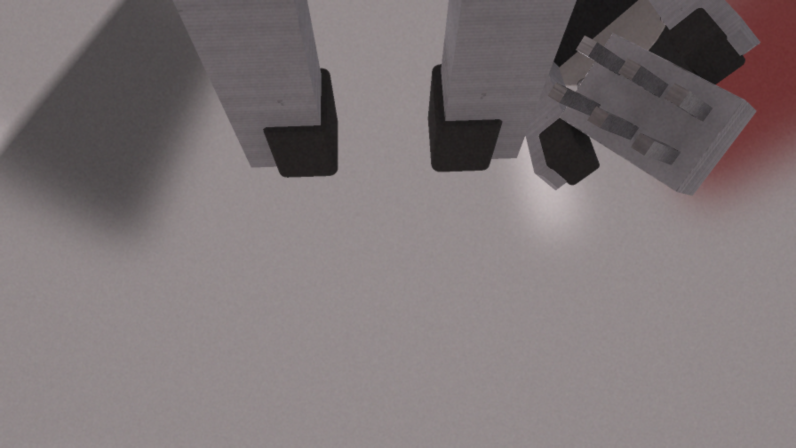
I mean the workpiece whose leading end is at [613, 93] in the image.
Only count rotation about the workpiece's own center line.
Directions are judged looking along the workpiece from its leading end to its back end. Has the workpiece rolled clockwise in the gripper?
No

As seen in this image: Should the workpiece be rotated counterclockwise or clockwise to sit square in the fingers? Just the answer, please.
Clockwise

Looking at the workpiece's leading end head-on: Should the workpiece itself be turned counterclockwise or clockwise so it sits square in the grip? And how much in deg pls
Clockwise, 22°
